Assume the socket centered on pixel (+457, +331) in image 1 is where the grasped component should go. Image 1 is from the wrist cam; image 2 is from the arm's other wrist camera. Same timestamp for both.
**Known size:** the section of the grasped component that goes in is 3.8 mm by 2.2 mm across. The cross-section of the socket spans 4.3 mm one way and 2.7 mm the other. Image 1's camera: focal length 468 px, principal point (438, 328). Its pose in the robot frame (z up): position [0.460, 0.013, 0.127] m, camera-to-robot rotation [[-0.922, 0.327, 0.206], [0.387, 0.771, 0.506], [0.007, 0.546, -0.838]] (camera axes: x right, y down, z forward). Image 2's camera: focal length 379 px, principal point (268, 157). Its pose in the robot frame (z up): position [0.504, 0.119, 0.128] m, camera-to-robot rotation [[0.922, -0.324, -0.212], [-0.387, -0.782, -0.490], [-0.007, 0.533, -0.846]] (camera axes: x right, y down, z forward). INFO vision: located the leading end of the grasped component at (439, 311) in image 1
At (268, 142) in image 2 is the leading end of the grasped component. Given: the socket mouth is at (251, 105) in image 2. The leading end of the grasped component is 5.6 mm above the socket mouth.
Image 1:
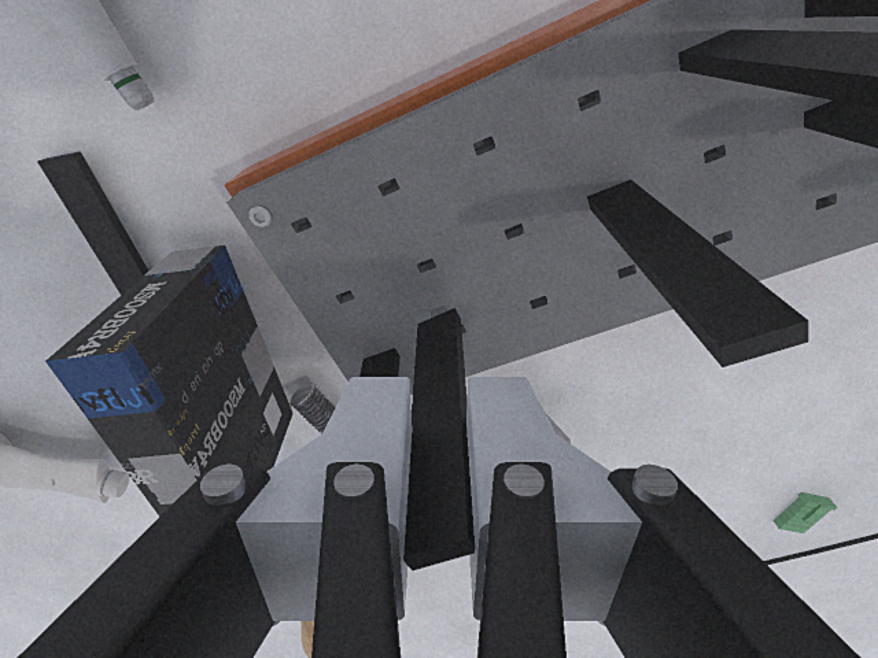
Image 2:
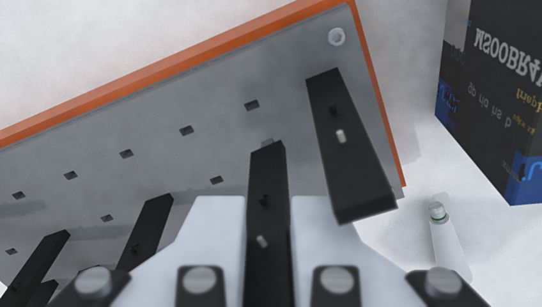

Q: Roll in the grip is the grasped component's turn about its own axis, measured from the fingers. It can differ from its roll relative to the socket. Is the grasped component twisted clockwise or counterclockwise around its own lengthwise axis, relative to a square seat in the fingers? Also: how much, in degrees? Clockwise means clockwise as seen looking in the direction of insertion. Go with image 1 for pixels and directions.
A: Counterclockwise, 27°
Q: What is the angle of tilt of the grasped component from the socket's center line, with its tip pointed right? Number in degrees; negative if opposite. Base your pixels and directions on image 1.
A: 0
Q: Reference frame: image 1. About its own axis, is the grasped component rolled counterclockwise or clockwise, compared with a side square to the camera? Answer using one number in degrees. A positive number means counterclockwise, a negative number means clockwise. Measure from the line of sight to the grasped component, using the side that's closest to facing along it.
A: 27
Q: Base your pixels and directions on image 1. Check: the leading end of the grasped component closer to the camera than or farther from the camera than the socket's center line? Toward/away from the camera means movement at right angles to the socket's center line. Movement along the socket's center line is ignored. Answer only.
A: Closer
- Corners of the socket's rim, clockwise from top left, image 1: (447, 329), (463, 324), (466, 332), (451, 337)
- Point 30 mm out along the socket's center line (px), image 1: (463, 409)
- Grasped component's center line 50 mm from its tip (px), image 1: (439, 478)
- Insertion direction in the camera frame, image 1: [-0.01, -0.55, 0.84]
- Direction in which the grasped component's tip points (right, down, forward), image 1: [0.00, -0.54, 0.84]
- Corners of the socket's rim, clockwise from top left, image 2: (243, 104), (256, 99), (260, 106), (247, 111)
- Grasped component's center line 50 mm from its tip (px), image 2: (267, 277)
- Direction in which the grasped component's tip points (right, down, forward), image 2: [0.00, -0.54, 0.84]
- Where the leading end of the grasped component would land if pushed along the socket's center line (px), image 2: (268, 133)
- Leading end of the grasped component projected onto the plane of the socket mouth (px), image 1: (439, 299)
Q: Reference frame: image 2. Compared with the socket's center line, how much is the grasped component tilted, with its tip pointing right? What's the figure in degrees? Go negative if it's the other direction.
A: 0
